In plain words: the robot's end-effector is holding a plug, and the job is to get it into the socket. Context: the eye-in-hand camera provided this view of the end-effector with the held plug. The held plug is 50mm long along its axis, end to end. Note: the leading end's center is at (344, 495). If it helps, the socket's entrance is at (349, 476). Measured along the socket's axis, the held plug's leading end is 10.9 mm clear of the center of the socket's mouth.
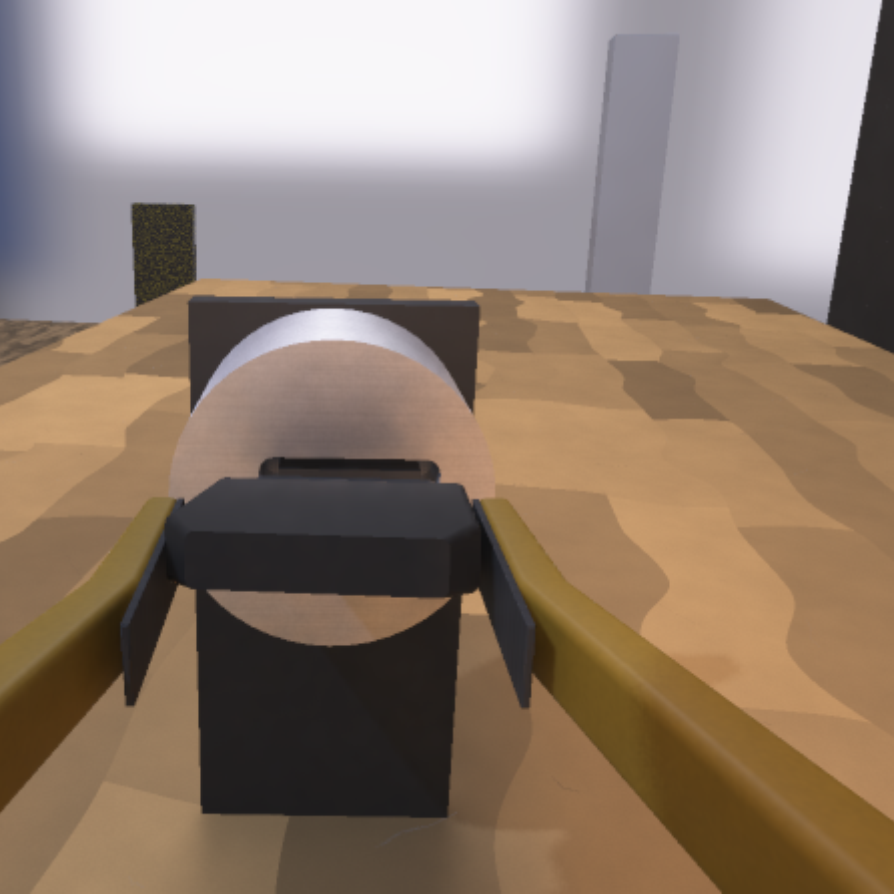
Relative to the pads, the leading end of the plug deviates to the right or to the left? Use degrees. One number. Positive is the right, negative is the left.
5.2
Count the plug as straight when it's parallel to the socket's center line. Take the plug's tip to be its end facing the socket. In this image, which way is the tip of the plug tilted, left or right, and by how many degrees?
Right, 4.5 degrees
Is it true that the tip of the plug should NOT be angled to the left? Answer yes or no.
no
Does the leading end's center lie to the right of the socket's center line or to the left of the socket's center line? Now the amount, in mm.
1.1 mm left
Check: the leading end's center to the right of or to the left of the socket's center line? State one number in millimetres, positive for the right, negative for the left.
-1.1
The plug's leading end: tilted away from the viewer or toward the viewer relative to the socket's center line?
Away
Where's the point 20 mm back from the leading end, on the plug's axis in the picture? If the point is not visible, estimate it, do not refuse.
(335, 517)
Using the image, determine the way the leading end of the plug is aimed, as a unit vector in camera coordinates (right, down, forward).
[0.09, -0.08, 0.99]
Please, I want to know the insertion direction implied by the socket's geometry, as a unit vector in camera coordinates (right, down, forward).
[0.00, -0.27, 0.96]
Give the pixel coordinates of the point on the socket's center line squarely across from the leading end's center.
(351, 497)
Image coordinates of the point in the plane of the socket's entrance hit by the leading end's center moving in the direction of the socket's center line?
(343, 475)
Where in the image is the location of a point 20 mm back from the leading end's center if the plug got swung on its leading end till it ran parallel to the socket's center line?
(347, 542)
